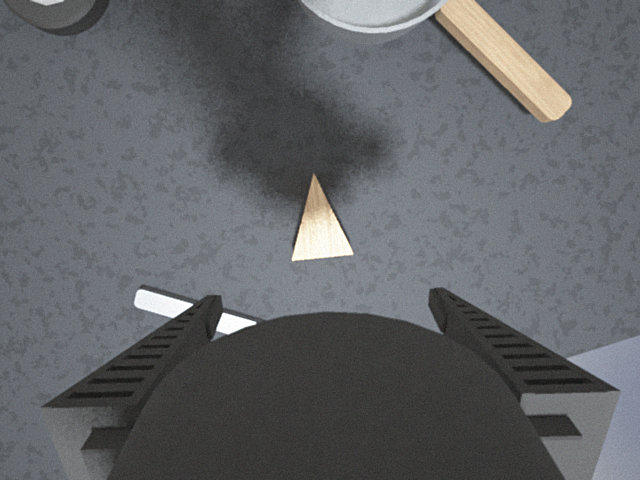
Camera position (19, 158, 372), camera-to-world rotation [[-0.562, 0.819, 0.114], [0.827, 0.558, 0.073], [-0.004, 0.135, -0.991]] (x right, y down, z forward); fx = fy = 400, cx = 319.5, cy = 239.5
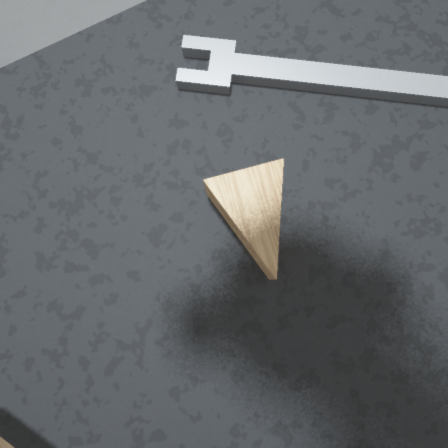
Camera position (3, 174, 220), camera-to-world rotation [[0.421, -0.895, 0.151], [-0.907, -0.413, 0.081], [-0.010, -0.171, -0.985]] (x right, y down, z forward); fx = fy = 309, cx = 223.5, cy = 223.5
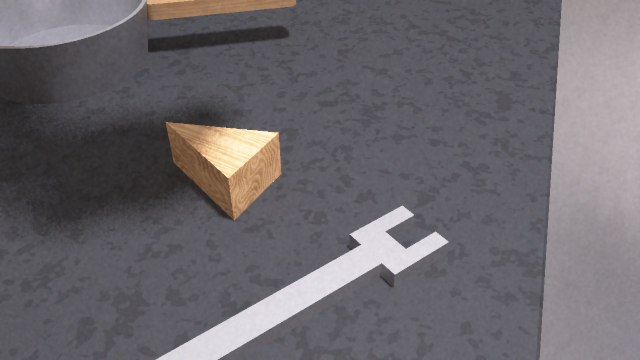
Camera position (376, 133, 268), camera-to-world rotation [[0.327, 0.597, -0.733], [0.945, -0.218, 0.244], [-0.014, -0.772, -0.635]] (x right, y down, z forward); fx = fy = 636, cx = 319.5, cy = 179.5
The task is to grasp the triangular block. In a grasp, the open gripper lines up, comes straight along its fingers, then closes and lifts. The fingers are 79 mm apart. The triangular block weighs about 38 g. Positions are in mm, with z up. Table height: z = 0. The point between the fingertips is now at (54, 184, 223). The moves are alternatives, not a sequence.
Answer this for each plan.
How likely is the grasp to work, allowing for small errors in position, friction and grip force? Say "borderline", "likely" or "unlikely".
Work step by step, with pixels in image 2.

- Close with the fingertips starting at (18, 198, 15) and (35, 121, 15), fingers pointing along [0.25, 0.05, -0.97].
Open fingertips: (204, 241) and (321, 267)
Their height above the table: 15 mm
Way in: clear.
The fingers overlap it by 20 mm from their tips.
Width at the pads: 18 mm
Once gripped, the pads press on it about 20° from head-on.
Weight: about 38 g
Center of mass: (252, 210)
The pads can hold that.
Answer: likely

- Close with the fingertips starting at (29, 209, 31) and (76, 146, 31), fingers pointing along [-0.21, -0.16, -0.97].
Open fingertips: (193, 215) and (315, 189)
Their height above the table: 31 mm
Way in: clear.
The fingers overlap it by 4 mm from their tips.
Width at the pads: 39 mm
Once gripped, the pads press on it about 20° from head-on.
Weight: about 38 g
Center of mass: (252, 210)
The pads can hold that.
Answer: likely

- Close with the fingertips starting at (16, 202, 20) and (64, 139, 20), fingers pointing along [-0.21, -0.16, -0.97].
Open fingertips: (196, 240) and (314, 215)
Their height above the table: 20 mm
Way in: clear.
The fingers overlap it by 15 mm from their tips.
Width at the pads: 30 mm
Once gripped, the pads press on it about 20° from head-on.
Weight: about 38 g
Center of mass: (252, 210)
The pads can hold that.
Answer: likely
